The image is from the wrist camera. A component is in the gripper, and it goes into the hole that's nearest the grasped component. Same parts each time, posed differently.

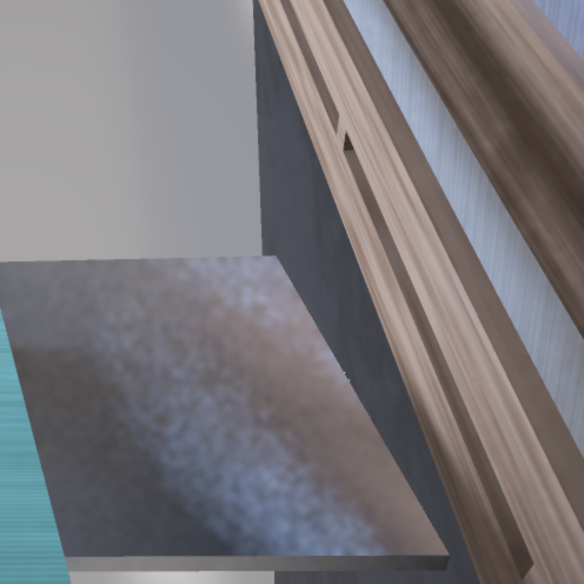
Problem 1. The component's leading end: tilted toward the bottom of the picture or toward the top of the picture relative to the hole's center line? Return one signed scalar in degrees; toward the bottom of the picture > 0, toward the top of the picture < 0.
4.8
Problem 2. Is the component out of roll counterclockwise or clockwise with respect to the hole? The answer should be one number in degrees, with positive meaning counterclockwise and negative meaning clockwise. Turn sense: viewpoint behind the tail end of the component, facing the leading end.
20.2
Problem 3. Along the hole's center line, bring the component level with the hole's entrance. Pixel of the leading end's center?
(408, 364)
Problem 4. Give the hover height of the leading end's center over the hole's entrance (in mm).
9.1 mm

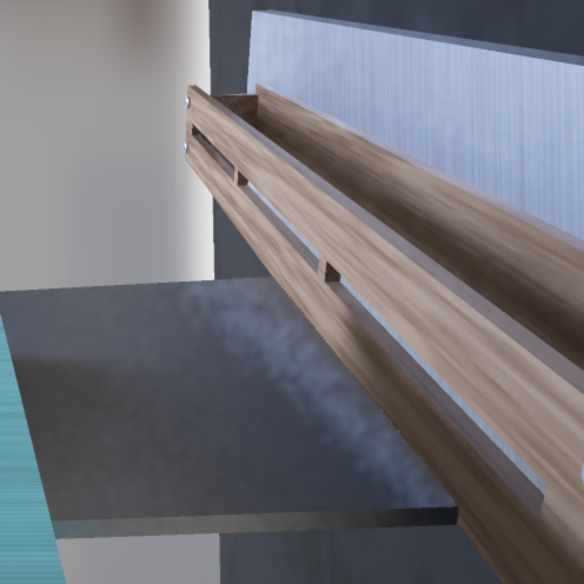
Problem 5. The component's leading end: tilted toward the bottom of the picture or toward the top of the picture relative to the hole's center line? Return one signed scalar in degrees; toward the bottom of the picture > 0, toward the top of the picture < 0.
-1.8
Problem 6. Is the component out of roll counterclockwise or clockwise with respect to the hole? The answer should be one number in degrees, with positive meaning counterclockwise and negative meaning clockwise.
1.5
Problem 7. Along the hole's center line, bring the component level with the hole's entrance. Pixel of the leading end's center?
(426, 363)
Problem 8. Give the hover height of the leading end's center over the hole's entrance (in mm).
11.7 mm

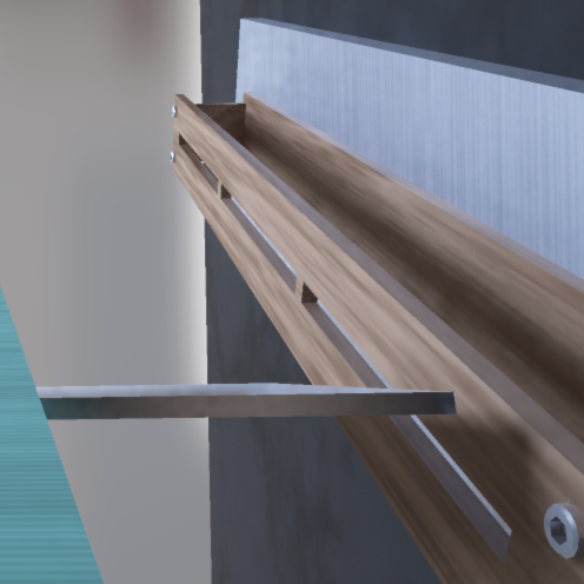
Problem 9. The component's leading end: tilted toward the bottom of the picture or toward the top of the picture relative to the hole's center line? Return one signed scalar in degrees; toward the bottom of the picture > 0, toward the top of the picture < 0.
-0.1
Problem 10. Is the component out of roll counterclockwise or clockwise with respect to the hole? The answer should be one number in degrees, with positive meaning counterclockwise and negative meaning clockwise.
28.2
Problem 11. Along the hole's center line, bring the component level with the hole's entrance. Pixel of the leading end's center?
(383, 393)
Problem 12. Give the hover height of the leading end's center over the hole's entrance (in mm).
6.4 mm

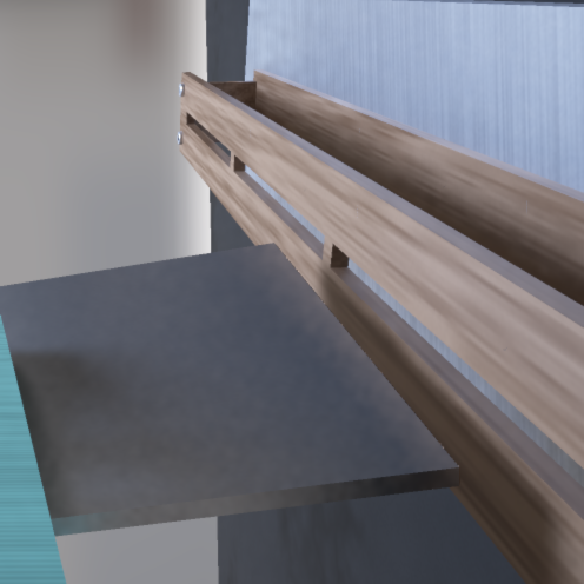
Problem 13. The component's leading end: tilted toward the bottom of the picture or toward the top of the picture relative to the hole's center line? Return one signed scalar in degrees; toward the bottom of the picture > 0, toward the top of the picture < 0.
-7.5
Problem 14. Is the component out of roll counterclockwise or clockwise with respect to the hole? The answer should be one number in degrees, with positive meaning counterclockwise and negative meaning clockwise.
-0.7
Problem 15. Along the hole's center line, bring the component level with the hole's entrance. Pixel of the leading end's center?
(397, 327)
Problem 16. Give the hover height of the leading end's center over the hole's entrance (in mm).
7.5 mm

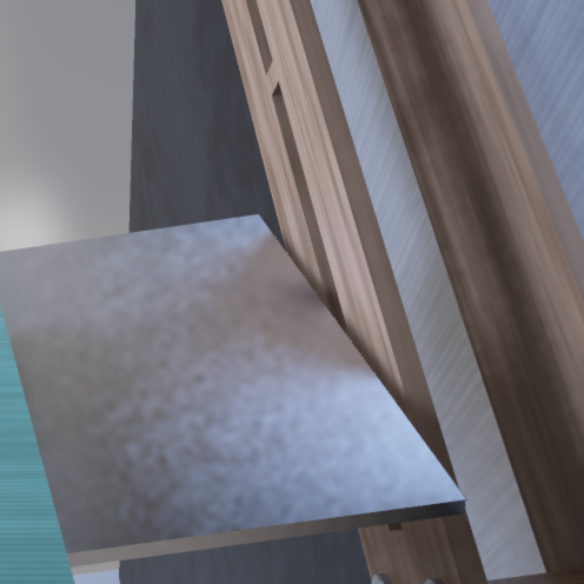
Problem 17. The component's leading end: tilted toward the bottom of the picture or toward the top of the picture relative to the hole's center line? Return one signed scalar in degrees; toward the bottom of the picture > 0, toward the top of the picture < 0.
-0.5
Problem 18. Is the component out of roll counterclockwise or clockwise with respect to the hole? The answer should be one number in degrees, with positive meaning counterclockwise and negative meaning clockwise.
40.1
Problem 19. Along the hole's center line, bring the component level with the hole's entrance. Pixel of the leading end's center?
(350, 323)
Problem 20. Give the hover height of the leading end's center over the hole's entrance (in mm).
2.1 mm

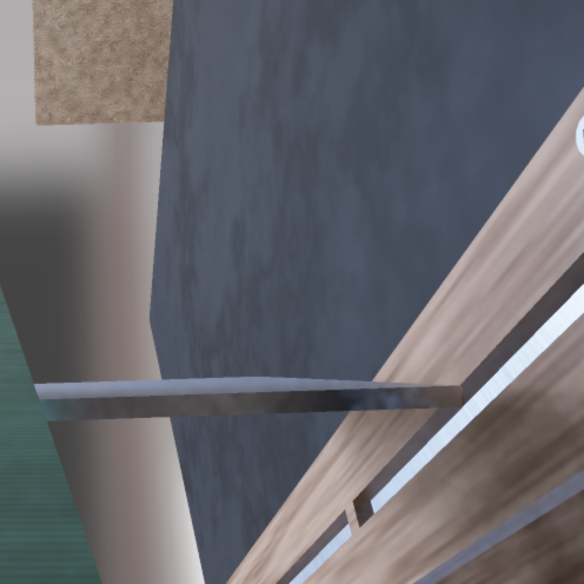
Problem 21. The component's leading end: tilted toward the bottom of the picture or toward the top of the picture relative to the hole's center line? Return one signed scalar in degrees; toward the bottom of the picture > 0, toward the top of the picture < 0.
-0.7
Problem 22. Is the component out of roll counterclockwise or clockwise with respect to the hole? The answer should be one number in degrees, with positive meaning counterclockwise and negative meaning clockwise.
-28.4
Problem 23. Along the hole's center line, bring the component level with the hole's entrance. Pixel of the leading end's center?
(389, 386)
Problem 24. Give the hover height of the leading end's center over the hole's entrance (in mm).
8.3 mm

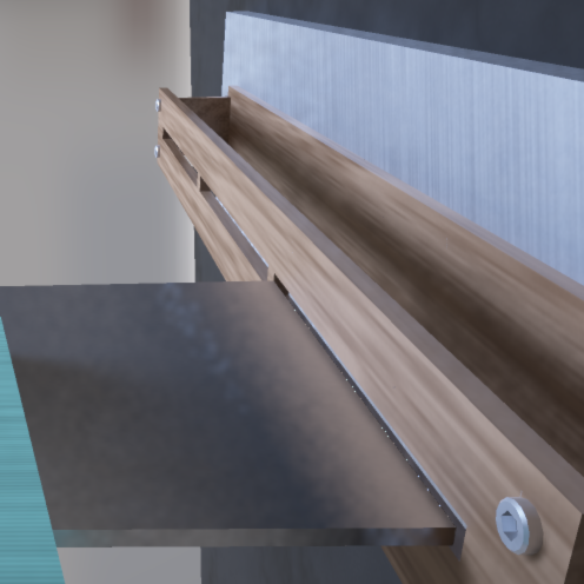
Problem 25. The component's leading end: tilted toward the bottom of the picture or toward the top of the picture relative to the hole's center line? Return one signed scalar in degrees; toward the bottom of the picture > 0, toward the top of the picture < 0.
0.0
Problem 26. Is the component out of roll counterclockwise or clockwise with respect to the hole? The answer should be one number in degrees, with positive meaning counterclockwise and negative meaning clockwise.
0.0
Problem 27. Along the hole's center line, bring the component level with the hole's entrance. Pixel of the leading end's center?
(340, 375)
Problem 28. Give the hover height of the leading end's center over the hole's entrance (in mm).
0.2 mm
